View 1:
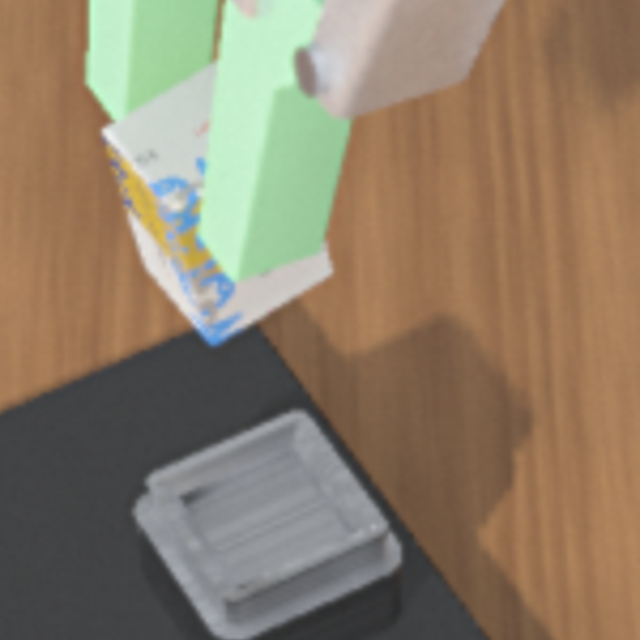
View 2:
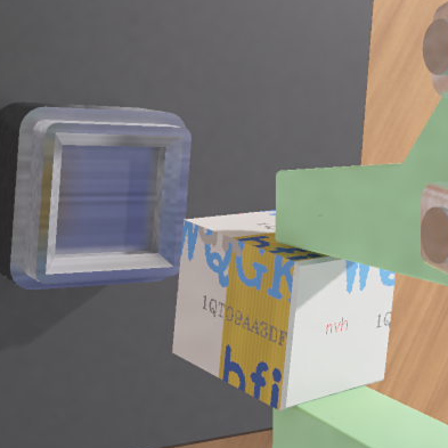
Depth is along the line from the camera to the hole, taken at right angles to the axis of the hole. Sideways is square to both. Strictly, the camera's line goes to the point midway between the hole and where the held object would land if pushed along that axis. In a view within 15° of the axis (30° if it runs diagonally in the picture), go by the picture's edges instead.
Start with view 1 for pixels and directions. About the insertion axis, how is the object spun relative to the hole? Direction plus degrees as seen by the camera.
CCW 2°
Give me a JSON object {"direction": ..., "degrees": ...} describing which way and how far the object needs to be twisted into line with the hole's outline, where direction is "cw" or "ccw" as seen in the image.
{"direction": "cw", "degrees": 2}
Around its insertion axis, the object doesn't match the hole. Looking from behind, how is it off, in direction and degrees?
Counter-clockwise by 2°
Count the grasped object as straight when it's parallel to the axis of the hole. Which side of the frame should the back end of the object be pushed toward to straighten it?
Right
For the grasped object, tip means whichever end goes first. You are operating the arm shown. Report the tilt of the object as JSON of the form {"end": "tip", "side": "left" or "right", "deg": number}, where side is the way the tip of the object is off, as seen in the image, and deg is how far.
{"end": "tip", "side": "right", "deg": 10}
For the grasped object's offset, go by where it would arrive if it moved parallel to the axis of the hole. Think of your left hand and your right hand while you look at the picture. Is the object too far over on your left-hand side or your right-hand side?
It's too far over on the left-hand side.
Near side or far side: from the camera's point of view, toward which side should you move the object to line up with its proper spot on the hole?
Near side
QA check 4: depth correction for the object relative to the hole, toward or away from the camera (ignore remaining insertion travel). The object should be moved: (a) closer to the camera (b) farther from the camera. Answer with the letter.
a
